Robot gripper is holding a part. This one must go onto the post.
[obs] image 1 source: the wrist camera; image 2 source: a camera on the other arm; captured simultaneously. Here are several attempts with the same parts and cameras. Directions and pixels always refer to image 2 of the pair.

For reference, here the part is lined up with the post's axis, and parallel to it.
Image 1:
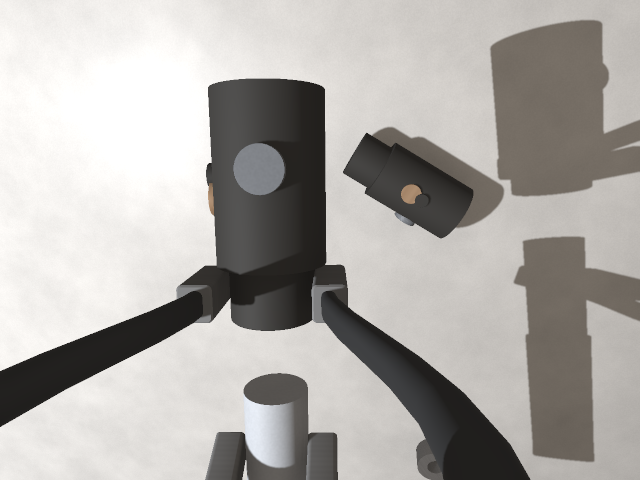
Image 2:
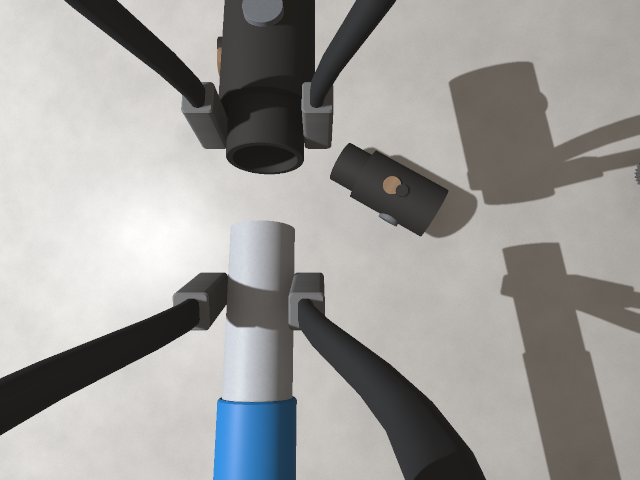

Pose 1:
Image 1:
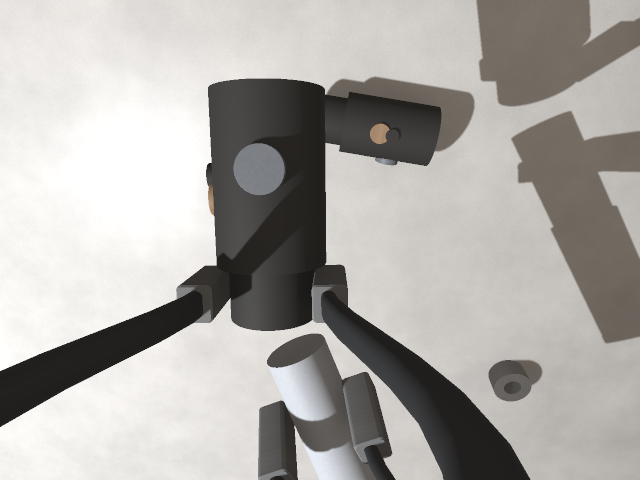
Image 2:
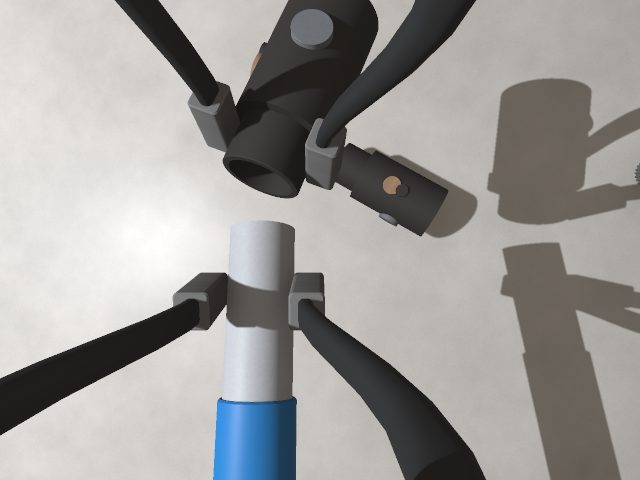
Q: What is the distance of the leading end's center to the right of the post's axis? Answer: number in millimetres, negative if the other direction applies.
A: -1.5
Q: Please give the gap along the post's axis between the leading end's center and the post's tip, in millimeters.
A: 15.5 mm

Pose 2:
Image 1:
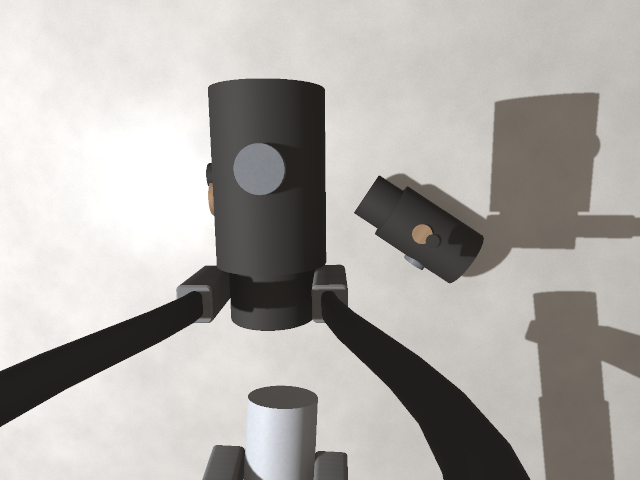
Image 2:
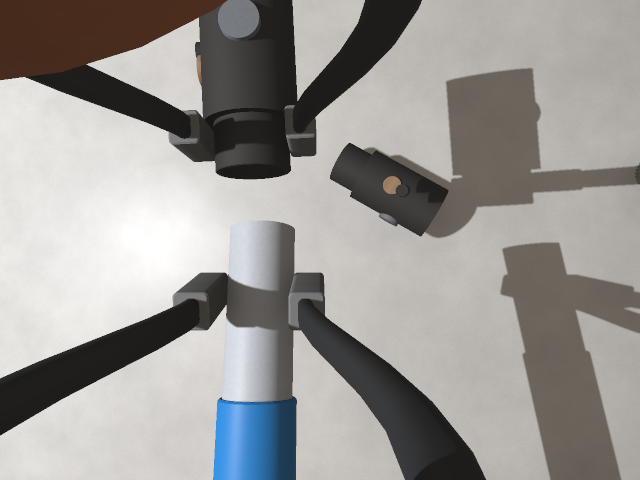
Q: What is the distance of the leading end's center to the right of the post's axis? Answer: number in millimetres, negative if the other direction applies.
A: -3.8
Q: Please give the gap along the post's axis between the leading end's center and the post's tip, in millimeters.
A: 23.0 mm
